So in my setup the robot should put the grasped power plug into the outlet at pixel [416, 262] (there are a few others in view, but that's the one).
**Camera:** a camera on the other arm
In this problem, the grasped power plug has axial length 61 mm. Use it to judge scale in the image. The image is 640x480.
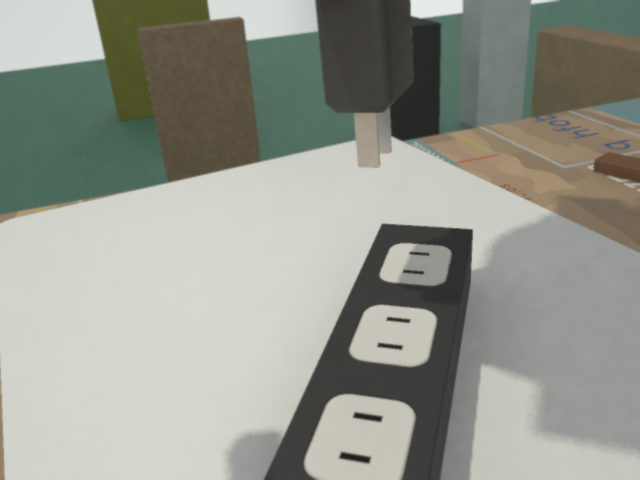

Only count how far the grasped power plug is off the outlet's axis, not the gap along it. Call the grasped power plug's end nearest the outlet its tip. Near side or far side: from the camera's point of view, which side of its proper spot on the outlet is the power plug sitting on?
Near side

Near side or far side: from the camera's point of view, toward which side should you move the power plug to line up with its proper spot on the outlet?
Far side

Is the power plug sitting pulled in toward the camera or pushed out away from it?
Pulled in toward the camera, 9 mm.

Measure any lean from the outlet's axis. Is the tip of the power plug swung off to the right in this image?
Yes.

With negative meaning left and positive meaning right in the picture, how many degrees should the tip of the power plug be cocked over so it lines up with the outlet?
-1.8°

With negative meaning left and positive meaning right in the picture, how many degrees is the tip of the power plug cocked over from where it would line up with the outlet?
1.8°

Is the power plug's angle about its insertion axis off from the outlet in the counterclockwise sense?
No.

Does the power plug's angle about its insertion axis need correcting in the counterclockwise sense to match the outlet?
Yes.

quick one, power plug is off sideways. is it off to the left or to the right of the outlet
to the left
